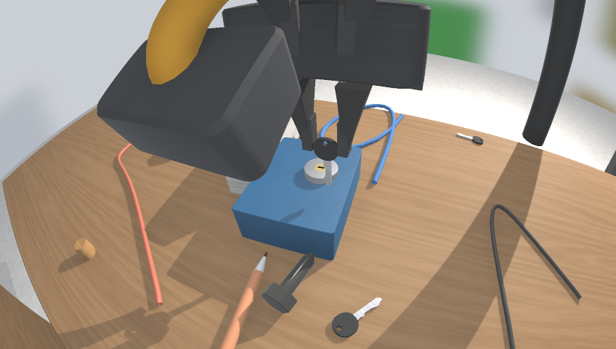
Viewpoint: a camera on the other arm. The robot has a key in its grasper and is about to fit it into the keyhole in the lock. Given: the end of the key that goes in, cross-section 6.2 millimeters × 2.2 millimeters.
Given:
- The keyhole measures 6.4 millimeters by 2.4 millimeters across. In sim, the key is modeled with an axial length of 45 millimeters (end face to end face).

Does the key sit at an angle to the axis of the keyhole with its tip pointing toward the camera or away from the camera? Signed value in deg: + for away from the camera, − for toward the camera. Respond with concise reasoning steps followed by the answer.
If it were straight, the key would be seen about 48° from end-on
It's seen about 49° from end-on
Its upper end leans 49 - 48 = 1° away from the camera, so its tip points toward the camera
Answer: -1
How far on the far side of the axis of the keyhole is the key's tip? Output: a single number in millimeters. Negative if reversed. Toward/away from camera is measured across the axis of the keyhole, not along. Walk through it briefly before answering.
Tip at (328, 184), keyhole at (321, 167)
Gap along the axis ≈ 6.1 mm
Pushed straight in, it lands at (328, 190)
Its miss has a component of 23.0 px toward the camera
Scale that way ≈ 0.74 px/mm
Offset = 23.0 / 0.74 = 31.1 mm
Answer: -31.1
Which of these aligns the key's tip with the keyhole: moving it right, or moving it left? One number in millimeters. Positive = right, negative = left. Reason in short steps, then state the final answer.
Tip at (328, 184), keyhole at (321, 167)
Gap along the axis ≈ 6.1 mm
Pushed straight in, it lands at (328, 190)
Its miss has a component of 6.6 px right
Scale that way ≈ 1.14 px/mm
Offset = 6.6 / 1.14 = 5.8 mm
Answer: -5.8
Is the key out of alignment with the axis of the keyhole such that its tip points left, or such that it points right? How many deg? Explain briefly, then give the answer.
Tip at (328, 184)
30 mm back along its center line: (326, 154)
If it were straight, that would be at (327, 154)
The difference has a component of 1.2 px left
At about 1.33 px/mm, that's 1.2 / 1.33 = 0.9 mm
Its upper end leans asin(0.9 / 30) = 2° that way, so its tip points right
Answer: 2 degrees right
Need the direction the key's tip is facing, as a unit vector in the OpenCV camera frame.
[0.09, 0.77, 0.63]
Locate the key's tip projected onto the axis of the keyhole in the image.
(320, 162)
